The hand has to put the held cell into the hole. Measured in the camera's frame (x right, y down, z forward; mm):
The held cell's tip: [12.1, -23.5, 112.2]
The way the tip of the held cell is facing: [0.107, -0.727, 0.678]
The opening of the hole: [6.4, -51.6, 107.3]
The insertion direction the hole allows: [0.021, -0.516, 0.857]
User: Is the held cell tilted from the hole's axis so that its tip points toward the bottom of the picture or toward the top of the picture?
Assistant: Up

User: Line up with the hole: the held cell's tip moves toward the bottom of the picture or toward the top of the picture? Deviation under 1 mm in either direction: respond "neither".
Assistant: Up

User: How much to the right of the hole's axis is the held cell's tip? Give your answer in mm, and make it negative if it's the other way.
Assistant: 5.9

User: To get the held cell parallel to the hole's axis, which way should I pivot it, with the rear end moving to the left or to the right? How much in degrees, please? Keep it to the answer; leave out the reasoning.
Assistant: Right, 5°
